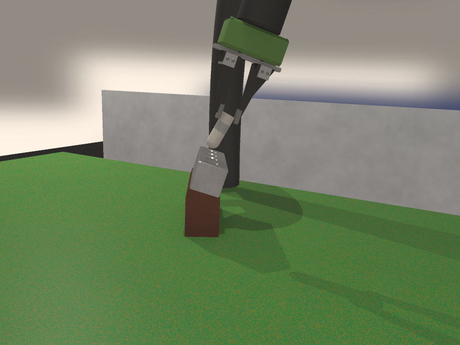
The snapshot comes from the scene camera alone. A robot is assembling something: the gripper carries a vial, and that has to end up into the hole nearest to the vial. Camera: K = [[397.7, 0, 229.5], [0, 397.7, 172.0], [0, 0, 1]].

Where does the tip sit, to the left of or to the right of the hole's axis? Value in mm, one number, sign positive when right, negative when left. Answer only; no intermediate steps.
-8.3

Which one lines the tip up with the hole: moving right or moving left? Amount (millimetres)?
8.3 mm right

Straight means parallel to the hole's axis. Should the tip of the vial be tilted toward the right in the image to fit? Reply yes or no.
yes

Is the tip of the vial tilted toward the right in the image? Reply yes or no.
no

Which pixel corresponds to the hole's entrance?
(210, 162)

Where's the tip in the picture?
(209, 147)

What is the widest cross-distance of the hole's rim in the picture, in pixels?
14

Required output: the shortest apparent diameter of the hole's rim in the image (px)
3

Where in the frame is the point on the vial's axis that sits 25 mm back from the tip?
(218, 132)

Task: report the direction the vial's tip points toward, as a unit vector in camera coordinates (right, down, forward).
[-0.51, 0.85, 0.13]

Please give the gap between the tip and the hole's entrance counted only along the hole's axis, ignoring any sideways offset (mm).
20.5
